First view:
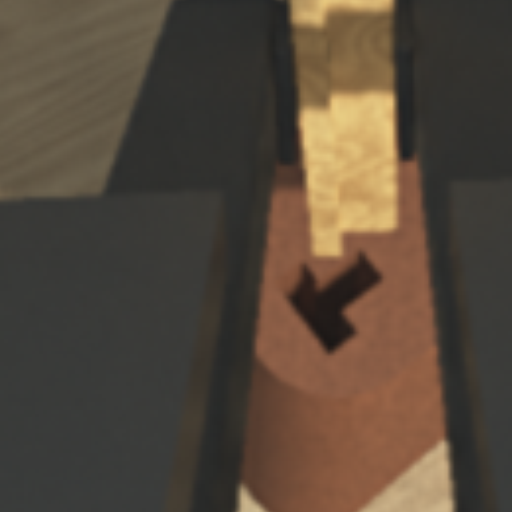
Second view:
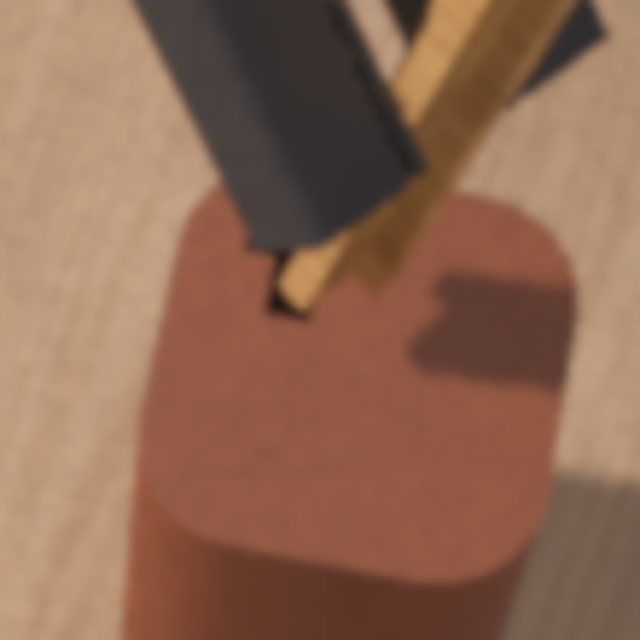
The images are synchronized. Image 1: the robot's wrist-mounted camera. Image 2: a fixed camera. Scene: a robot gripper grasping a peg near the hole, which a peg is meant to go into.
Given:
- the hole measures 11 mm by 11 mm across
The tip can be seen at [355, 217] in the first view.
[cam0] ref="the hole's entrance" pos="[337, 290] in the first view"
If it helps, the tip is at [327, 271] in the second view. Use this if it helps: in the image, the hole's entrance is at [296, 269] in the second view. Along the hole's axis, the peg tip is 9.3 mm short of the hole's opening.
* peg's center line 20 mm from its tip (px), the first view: [349, 119]
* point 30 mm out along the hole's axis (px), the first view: [353, 187]
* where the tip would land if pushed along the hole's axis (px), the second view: [319, 315]
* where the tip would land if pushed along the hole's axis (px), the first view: [350, 247]

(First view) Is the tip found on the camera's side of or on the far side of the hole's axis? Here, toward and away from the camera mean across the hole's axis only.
far side

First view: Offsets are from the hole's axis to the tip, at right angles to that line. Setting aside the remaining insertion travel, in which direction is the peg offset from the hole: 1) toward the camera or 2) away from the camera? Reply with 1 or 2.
2

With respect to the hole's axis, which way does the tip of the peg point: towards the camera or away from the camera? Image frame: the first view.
towards

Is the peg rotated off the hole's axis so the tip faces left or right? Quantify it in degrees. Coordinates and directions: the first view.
7 deg right

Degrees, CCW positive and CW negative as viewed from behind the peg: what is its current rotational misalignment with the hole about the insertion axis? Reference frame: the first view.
-37°

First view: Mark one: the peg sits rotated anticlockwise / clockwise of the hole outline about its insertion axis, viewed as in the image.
clockwise

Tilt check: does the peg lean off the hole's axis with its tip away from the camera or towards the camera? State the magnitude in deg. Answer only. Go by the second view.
1 deg away
